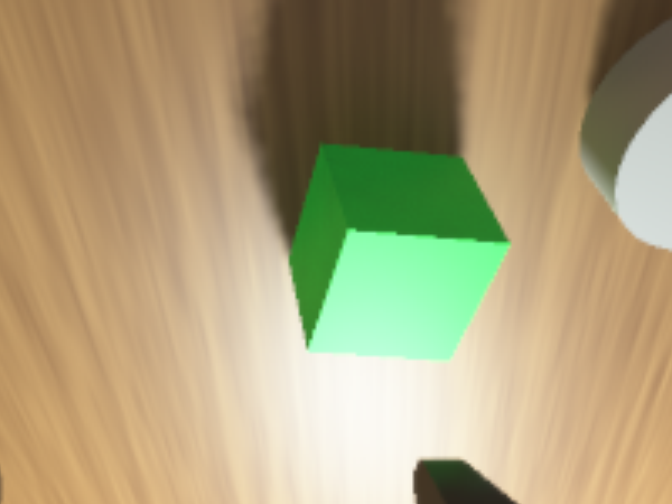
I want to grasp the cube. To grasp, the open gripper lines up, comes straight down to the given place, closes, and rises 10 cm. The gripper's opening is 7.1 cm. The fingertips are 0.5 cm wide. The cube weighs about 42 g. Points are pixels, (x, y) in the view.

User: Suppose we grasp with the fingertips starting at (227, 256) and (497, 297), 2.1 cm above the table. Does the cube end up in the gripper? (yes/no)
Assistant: yes
